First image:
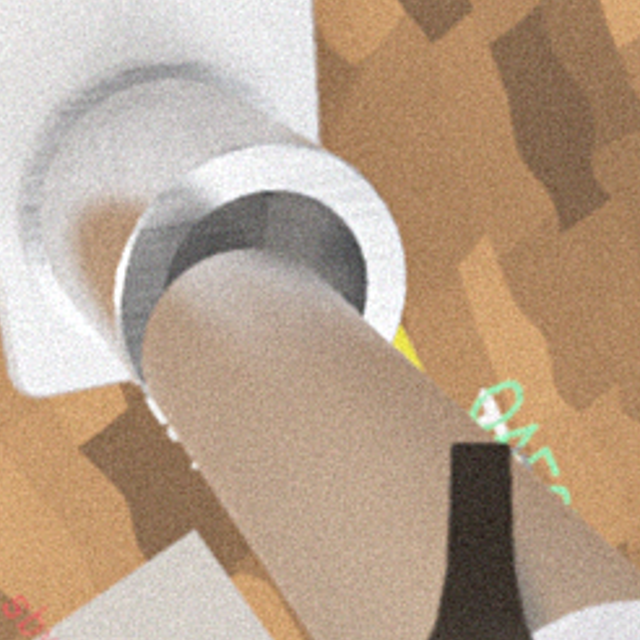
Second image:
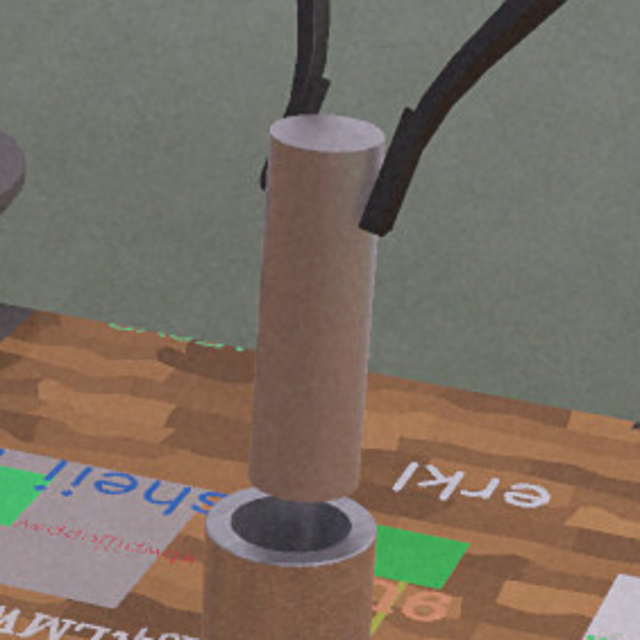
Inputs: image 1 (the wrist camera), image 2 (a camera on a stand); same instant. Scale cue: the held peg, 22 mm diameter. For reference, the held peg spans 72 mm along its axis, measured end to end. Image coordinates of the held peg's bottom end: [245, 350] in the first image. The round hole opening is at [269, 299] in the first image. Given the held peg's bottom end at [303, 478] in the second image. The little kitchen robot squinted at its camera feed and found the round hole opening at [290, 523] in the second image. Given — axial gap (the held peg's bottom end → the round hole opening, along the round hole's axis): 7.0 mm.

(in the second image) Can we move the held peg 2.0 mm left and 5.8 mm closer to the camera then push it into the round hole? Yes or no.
No. Tilt the held peg's rear end 2° closer to the camera, pivoting on its tip. Then make that move, and guide it straight in.
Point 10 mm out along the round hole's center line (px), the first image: [304, 329]
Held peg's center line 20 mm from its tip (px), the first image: [311, 427]
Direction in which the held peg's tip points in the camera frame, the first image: [-0.44, -0.48, 0.76]
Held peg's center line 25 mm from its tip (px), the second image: [311, 361]
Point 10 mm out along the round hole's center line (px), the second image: [292, 477]
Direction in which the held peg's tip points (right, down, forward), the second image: [-0.04, 0.94, 0.34]
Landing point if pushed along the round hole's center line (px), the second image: [301, 510]
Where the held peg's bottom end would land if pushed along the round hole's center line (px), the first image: [222, 328]
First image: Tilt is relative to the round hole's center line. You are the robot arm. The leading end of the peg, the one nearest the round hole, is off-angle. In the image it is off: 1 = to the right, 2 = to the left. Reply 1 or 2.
1
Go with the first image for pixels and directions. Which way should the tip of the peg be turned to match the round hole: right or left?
Left
